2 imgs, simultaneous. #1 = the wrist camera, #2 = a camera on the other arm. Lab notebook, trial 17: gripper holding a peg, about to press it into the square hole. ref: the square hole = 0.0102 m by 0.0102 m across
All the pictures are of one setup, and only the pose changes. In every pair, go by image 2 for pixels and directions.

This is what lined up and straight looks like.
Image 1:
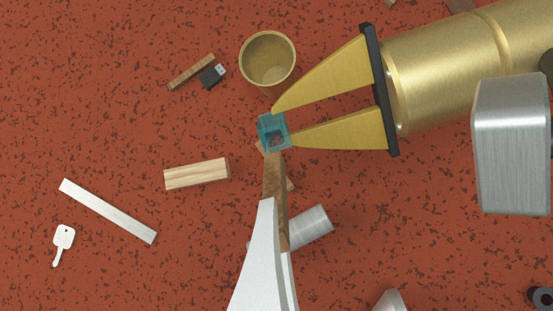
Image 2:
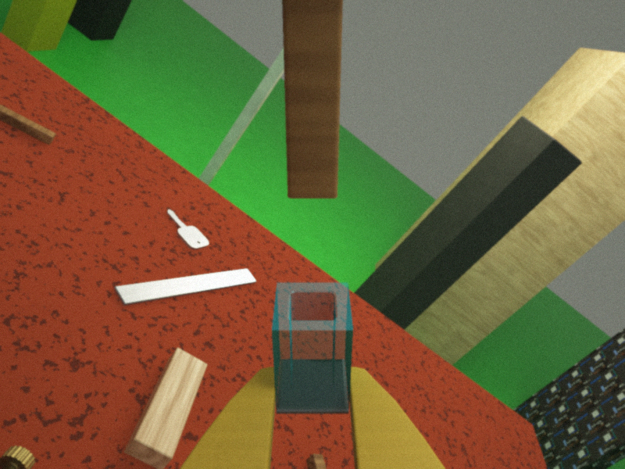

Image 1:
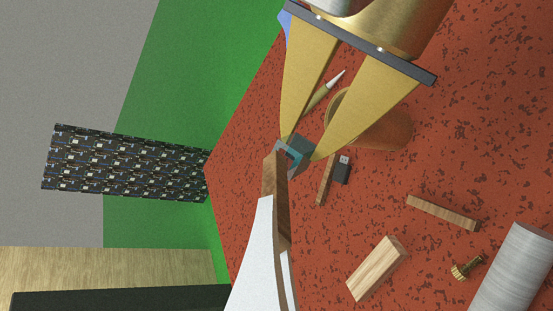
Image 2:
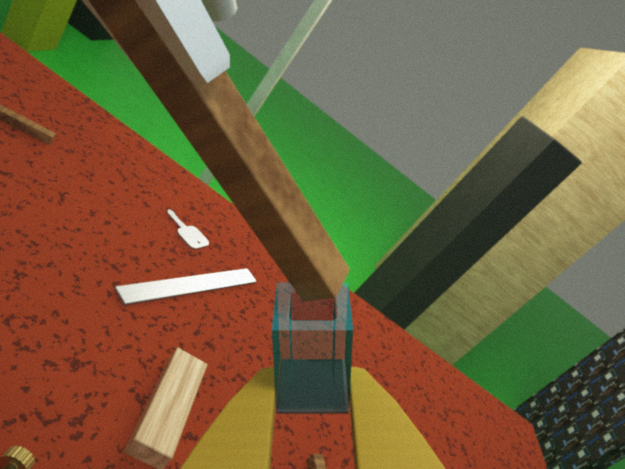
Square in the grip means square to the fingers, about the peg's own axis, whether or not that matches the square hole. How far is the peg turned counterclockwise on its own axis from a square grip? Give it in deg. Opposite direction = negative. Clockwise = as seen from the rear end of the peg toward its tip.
21
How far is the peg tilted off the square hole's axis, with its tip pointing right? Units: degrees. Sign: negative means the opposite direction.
29
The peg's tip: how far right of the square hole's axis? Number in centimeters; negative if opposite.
0.3
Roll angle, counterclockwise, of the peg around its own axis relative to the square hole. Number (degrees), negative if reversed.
-26
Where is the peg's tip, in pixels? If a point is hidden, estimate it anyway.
[326, 284]

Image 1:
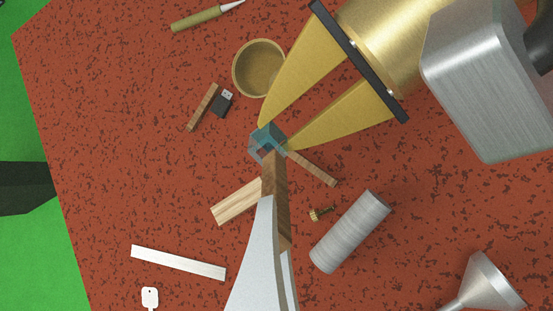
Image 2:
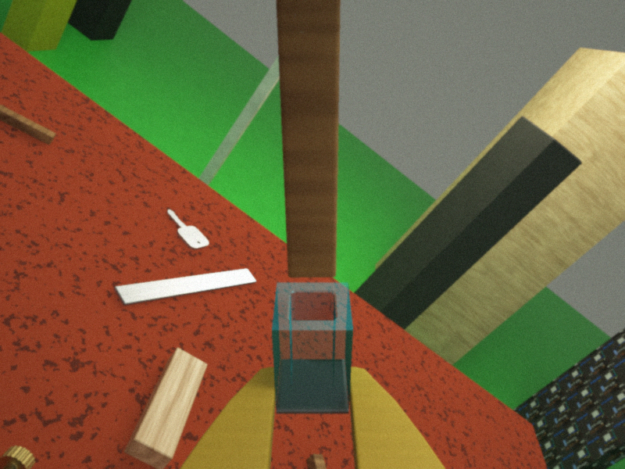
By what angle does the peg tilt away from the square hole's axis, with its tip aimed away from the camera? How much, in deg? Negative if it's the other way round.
0
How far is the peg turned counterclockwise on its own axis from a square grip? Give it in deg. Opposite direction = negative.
23
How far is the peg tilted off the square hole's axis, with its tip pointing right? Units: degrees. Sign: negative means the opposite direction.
1
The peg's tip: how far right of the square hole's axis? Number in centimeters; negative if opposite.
0.0
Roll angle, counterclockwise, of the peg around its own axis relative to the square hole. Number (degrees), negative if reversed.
0
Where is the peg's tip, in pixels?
[312, 264]

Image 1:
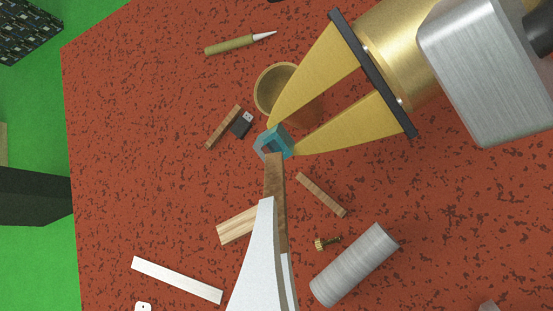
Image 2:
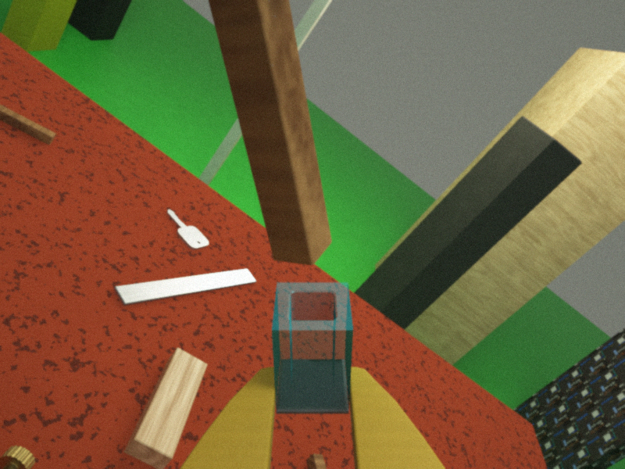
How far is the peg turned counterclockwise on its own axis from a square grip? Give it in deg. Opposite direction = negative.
-8
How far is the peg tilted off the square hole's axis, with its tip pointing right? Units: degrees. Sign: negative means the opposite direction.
10
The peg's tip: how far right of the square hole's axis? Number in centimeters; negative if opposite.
-0.2
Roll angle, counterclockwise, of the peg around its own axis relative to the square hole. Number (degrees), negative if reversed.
-27
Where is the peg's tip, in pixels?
[303, 250]

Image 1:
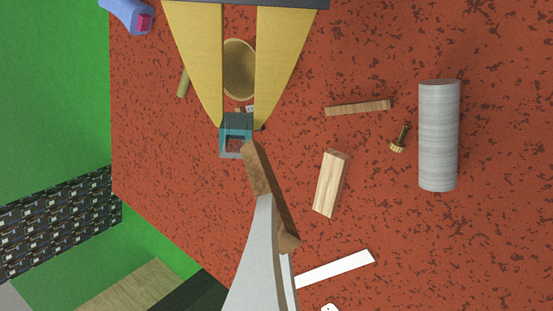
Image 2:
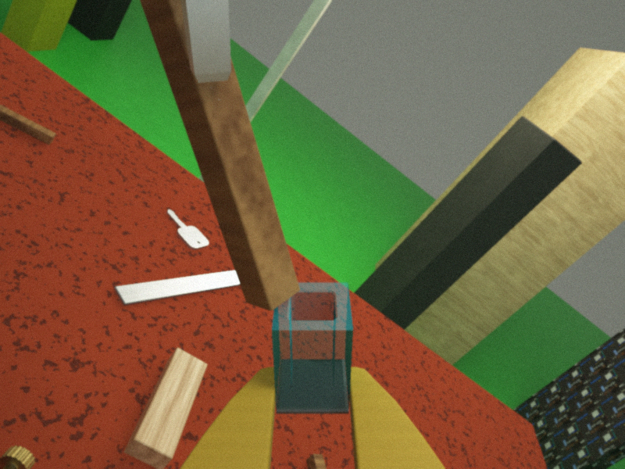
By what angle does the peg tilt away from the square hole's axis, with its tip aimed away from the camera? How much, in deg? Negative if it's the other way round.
-8
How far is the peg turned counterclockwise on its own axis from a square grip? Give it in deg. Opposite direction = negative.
26
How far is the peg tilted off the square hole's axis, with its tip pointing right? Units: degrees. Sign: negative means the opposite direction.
14
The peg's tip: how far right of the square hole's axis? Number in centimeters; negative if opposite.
-0.9
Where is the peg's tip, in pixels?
[272, 295]

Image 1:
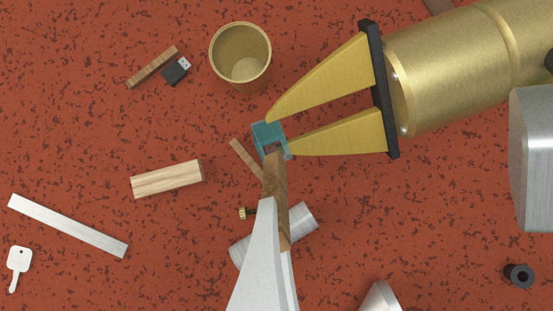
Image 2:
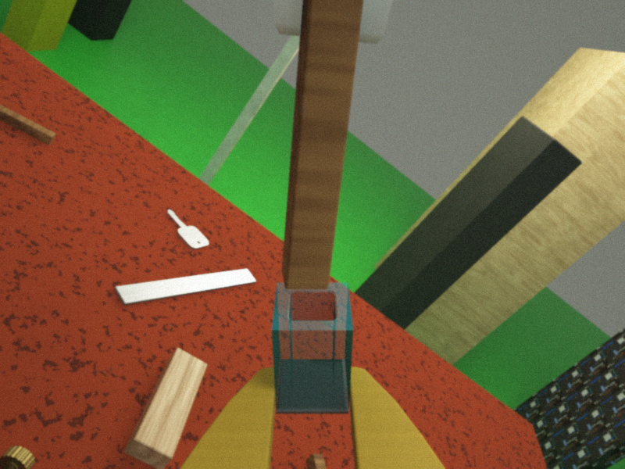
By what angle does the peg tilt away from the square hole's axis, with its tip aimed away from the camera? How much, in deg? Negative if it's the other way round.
-7
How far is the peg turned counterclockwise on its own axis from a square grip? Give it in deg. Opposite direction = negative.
8
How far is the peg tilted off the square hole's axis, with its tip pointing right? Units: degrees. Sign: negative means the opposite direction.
-5
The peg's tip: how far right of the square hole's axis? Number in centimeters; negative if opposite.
-0.2
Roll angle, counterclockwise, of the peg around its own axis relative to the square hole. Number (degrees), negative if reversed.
8
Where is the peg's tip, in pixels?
[304, 278]
